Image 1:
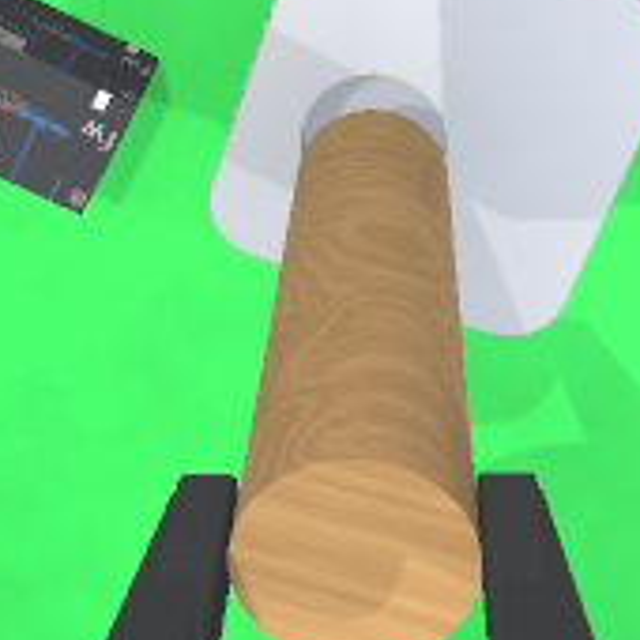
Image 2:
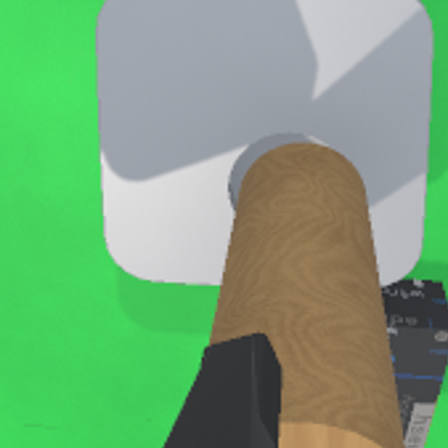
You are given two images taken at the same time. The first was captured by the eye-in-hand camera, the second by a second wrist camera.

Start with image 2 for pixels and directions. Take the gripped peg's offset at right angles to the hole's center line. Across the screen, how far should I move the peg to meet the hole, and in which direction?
3.0 mm to the left

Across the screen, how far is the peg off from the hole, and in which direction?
3.0 mm to the right

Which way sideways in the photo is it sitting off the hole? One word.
right

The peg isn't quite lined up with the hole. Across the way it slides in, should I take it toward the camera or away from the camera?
away
